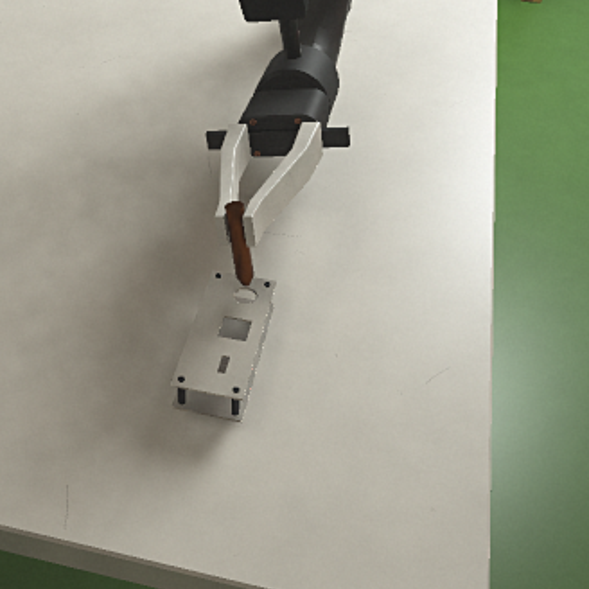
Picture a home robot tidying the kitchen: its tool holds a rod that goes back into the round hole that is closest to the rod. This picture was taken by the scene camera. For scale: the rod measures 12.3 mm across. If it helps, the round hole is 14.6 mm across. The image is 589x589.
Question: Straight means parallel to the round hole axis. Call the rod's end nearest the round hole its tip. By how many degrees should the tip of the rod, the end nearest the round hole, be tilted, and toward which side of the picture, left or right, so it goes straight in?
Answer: 9.6° to the left
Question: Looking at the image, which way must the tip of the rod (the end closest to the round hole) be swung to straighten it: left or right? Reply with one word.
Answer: left
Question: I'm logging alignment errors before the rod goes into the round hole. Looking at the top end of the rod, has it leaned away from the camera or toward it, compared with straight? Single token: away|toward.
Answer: away
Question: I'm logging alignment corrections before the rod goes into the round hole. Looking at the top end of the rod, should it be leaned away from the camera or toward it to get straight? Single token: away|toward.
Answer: toward
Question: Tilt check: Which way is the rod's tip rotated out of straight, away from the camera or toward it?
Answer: The tip is rotated 7.4° toward the camera.
